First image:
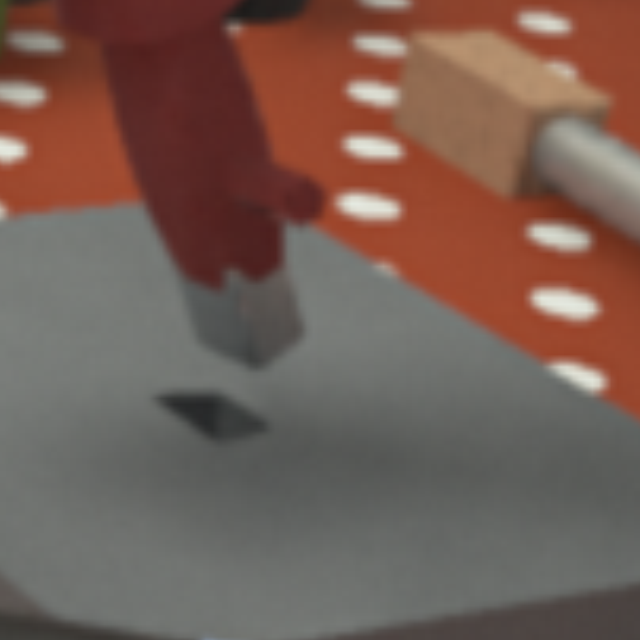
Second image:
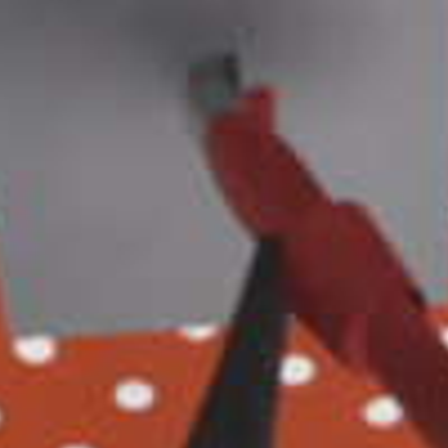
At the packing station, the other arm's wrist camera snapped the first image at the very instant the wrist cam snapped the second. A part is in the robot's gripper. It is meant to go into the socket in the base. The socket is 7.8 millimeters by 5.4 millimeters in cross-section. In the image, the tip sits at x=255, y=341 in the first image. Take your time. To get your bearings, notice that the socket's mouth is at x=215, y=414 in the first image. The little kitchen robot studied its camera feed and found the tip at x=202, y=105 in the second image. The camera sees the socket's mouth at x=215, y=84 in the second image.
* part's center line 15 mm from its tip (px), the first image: x=196, y=144
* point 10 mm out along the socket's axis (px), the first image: x=240, y=275
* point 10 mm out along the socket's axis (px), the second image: x=218, y=133
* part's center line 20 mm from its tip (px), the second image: x=293, y=220
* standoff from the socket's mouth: 5.5 mm
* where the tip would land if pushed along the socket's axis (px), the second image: x=200, y=79
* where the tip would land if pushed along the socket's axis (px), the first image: x=241, y=416
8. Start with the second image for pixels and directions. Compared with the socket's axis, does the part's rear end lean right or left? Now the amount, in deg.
24 degrees right
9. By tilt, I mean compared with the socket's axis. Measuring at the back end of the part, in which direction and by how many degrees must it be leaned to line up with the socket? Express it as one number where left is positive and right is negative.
+24°
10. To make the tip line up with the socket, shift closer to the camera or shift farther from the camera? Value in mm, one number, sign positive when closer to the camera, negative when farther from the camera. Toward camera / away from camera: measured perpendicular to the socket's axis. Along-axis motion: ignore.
-0.7
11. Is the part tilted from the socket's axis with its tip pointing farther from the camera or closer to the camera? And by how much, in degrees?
7 degrees closer
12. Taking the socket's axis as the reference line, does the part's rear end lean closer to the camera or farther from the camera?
farther
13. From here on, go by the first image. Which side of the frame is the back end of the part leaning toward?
Left
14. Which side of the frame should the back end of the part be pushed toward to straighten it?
Right
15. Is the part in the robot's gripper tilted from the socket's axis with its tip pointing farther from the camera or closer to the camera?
farther
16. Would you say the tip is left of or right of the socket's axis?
right
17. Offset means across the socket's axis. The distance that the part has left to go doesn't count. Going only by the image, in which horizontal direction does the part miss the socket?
Rightward
